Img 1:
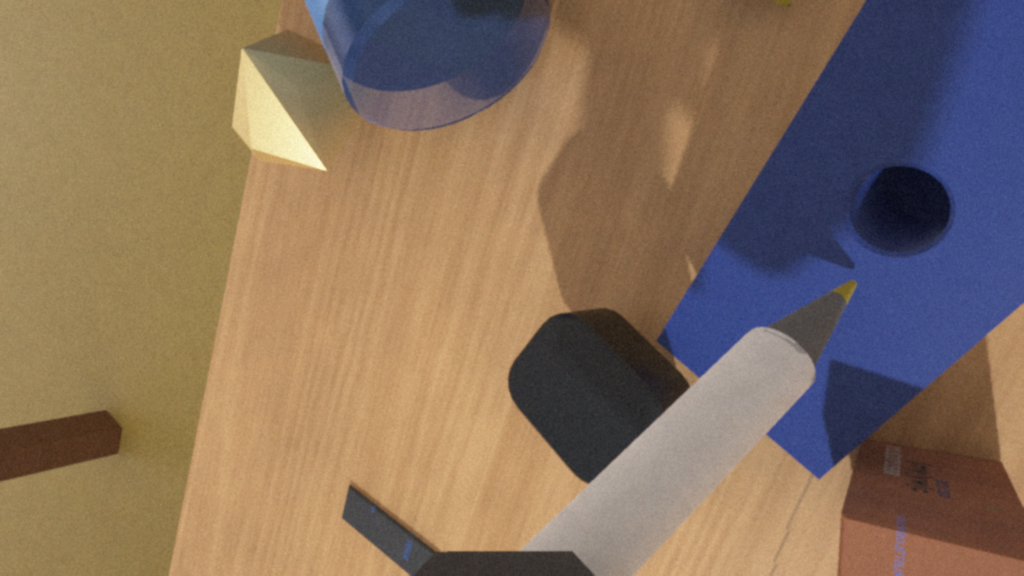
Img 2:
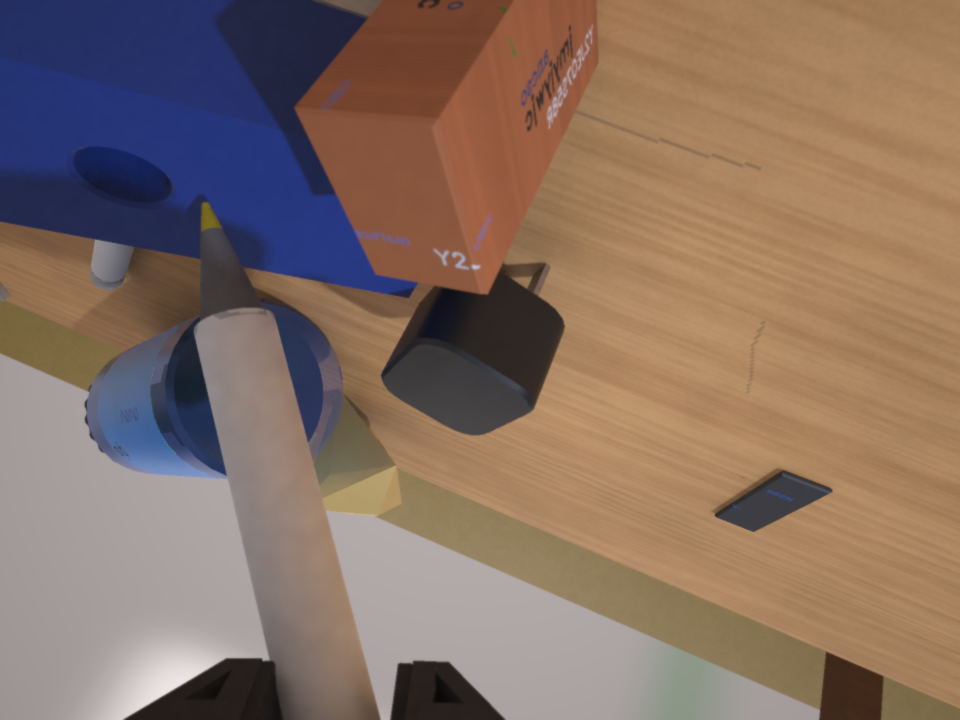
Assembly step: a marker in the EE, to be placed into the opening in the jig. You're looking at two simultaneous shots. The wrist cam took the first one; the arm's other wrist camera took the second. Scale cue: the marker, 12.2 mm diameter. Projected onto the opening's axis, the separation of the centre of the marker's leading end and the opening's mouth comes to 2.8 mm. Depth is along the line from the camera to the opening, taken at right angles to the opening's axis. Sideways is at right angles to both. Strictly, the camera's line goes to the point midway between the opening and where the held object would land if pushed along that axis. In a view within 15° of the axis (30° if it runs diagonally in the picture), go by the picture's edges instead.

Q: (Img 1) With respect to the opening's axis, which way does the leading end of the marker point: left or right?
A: right
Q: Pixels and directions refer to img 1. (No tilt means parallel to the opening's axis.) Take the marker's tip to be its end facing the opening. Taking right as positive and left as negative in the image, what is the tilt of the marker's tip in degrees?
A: 8°
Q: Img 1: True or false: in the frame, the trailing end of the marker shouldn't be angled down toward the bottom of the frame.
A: True
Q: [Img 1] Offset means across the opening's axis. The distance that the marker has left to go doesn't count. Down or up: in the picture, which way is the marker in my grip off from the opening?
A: down
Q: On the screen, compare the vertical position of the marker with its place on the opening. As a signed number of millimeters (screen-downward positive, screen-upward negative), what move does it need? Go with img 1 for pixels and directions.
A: -13.1 mm
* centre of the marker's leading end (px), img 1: [853, 282]
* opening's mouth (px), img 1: [895, 210]
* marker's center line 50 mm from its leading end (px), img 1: [664, 473]
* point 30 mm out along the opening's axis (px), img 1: [829, 265]
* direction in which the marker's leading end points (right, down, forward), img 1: [0.75, -0.56, 0.35]
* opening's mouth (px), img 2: [123, 179]
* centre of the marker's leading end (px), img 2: [205, 204]
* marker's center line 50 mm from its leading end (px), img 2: [277, 495]
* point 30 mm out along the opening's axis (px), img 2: [76, 347]
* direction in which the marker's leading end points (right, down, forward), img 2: [-0.31, -0.92, 0.22]
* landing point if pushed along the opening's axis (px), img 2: [208, 190]
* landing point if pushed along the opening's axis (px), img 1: [858, 277]
